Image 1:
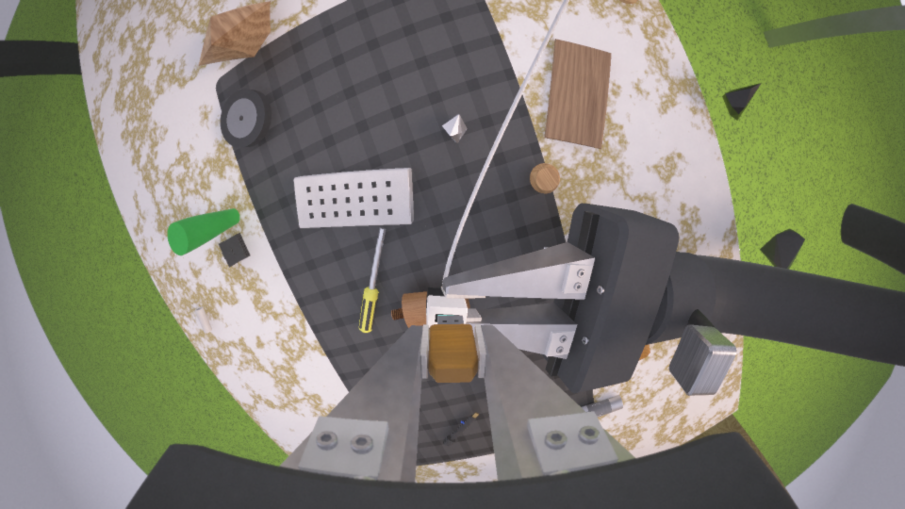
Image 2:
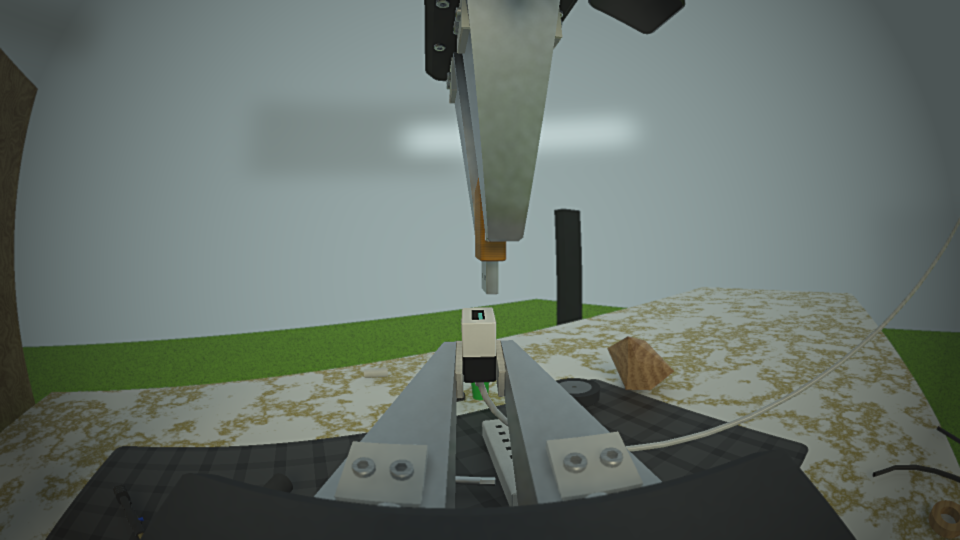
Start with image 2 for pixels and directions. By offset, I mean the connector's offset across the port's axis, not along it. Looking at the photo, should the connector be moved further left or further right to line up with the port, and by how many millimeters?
Further left, 5 mm
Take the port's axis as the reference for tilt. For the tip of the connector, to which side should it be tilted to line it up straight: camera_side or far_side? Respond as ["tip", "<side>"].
["tip", "far_side"]
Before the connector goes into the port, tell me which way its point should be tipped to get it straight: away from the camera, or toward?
Away
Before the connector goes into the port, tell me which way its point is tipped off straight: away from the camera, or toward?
Toward
